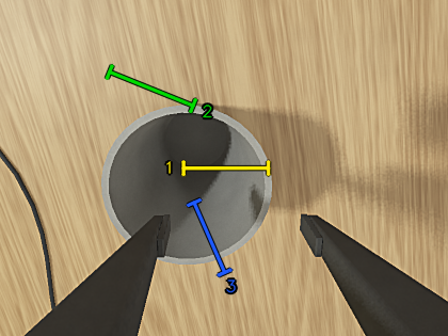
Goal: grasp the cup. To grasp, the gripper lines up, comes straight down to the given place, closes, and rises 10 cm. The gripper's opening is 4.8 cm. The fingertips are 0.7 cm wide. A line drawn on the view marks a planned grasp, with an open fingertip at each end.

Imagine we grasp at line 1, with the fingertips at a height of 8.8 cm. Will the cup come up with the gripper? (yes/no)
yes
